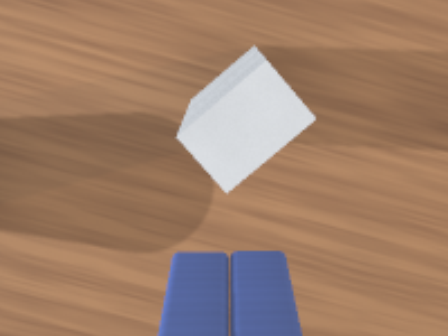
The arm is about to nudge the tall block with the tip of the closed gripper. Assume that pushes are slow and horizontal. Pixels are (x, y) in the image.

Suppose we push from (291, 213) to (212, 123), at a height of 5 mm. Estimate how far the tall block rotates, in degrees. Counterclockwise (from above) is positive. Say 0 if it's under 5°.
-41
